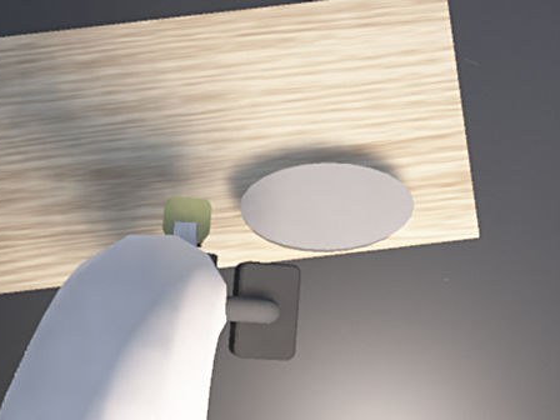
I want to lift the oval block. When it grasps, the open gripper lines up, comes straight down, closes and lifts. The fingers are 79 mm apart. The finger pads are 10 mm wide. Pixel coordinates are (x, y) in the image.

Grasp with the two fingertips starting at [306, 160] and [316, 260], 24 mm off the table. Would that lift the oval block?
Yes
